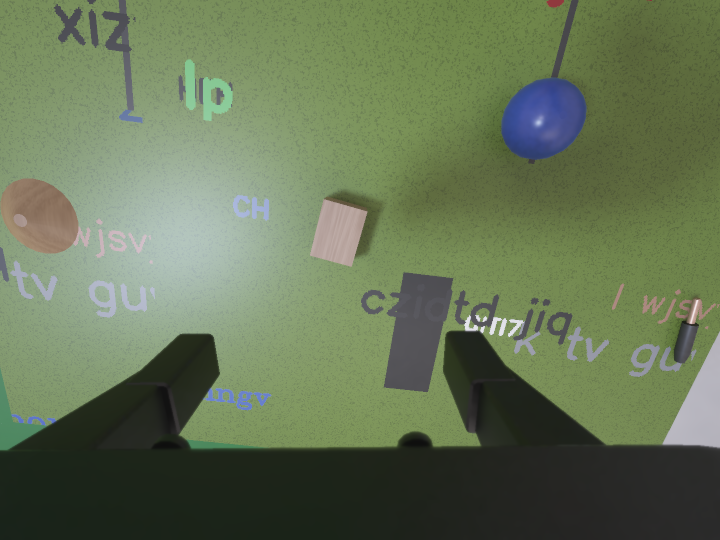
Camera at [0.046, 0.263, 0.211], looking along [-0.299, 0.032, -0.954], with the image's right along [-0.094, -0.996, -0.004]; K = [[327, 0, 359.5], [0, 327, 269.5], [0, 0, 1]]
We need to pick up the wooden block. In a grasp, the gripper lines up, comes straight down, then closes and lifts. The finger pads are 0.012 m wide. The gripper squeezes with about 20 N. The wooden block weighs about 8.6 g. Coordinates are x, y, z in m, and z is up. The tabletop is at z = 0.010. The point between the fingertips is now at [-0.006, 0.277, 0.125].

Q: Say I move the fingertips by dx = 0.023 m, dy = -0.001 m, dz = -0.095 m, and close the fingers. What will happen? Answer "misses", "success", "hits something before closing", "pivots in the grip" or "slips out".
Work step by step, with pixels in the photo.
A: Open fingertips: [282, 224] and [404, 223]
Their height above the table: 0.020 m
Way in: clear.
Between the pads: nothing. They close 0.003 m short of it.
Answer: misses

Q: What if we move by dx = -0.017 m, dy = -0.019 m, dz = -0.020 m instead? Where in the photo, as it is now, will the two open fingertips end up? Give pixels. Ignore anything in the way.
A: [301, 361] and [484, 359]

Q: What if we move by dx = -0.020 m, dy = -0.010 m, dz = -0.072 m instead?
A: [302, 311] and [431, 310]
